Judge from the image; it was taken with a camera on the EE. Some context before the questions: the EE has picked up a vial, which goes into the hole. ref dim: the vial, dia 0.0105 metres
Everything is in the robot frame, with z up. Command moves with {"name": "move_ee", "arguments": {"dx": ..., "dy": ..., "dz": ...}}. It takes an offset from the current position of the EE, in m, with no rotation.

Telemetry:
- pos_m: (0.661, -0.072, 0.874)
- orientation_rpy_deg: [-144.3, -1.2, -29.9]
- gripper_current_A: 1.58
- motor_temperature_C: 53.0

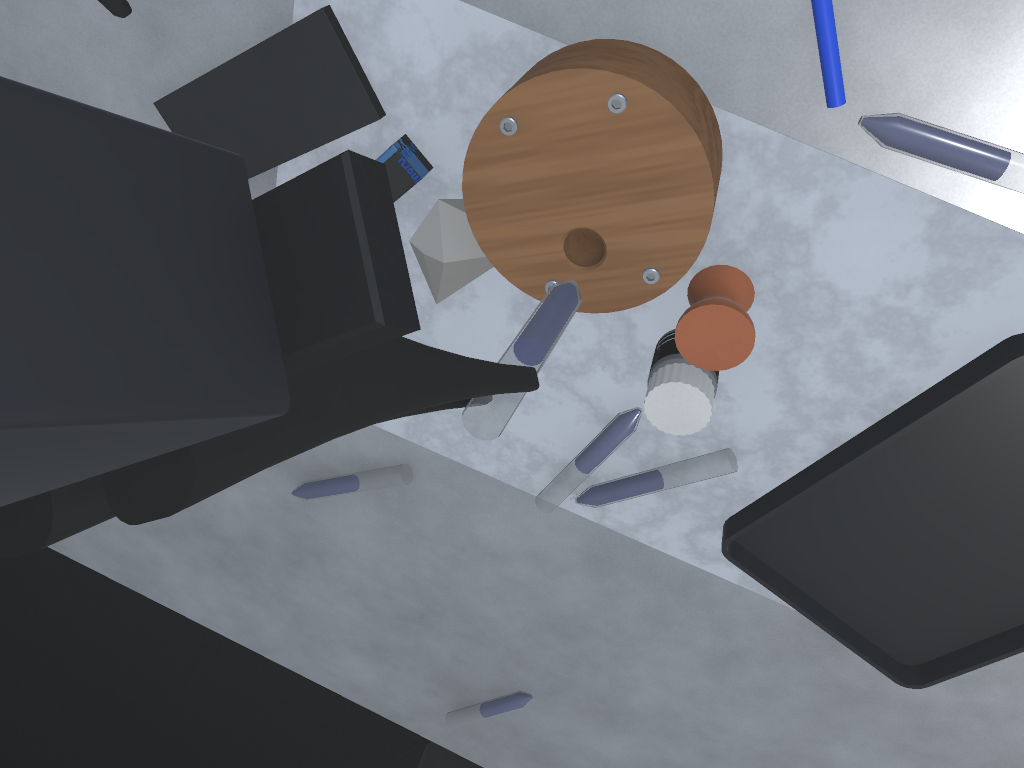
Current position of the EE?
(0.661, -0.072, 0.874)
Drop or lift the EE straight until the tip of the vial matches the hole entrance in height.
{"name": "move_ee", "arguments": {"dx": 0.000, "dy": 0.000, "dz": -0.015}}
